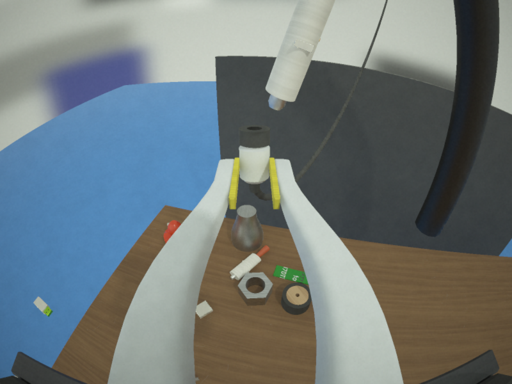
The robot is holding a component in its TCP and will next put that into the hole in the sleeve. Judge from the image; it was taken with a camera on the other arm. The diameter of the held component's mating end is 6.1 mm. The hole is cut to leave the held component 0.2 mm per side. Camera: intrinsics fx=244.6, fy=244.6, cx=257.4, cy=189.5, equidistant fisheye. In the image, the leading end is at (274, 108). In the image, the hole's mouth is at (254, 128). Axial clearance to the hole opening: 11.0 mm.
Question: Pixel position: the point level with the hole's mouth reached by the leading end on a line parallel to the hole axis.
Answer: (274, 137)

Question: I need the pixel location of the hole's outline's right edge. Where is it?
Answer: (262, 128)

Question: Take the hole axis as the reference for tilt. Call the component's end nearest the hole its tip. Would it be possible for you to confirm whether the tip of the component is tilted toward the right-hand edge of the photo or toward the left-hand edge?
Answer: It is tilted toward the left-hand edge.

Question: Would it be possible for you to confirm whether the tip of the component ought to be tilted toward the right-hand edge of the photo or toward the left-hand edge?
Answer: It ought to be tilted toward the right-hand edge.

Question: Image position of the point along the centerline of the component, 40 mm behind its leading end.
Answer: (315, 3)

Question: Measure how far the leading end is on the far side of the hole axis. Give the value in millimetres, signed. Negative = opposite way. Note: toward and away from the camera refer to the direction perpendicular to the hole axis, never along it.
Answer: -14.0

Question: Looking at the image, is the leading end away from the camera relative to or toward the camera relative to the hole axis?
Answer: Toward

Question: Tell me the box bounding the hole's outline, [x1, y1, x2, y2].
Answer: [246, 126, 262, 130]

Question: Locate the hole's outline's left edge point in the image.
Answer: (246, 128)

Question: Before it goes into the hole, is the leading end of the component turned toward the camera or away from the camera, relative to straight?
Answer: away
